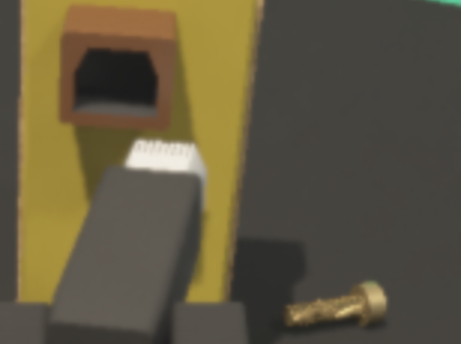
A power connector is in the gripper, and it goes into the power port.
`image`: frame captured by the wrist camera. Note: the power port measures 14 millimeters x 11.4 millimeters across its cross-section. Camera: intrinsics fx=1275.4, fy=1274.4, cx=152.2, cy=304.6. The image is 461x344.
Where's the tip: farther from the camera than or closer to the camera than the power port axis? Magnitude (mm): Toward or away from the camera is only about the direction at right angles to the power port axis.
11.2 mm farther
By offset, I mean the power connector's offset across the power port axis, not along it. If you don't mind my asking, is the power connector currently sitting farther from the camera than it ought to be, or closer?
farther
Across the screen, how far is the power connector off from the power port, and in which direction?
9.1 mm to the right
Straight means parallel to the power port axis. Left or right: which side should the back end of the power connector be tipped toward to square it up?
Right
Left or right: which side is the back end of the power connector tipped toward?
Left
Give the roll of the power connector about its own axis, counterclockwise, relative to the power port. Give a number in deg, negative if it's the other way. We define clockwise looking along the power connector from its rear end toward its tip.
+4
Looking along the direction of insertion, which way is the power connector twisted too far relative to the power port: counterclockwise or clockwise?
counterclockwise
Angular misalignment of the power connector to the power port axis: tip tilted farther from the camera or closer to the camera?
Closer
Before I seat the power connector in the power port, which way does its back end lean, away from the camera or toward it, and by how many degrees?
Away from the camera, by 6 degrees.
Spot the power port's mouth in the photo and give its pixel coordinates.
[116, 82]
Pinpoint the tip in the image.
[165, 171]
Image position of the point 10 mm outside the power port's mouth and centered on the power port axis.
[113, 105]
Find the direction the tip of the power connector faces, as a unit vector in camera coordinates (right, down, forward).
[0.17, -0.58, 0.79]
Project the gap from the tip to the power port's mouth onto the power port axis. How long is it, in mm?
8.9 mm
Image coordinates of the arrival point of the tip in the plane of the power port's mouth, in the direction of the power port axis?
[166, 148]
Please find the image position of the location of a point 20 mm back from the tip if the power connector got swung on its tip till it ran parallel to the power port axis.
[164, 228]
